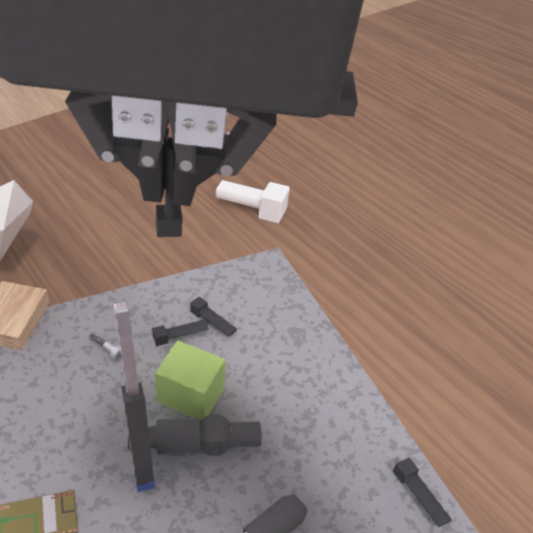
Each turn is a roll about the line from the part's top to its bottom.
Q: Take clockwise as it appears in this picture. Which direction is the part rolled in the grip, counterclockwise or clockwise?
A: counterclockwise

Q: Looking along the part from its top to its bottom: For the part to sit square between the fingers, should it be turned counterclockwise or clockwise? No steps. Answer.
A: clockwise

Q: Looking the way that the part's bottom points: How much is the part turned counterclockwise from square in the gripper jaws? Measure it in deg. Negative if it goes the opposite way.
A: 13.3

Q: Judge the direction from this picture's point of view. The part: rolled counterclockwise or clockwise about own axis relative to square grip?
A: counterclockwise
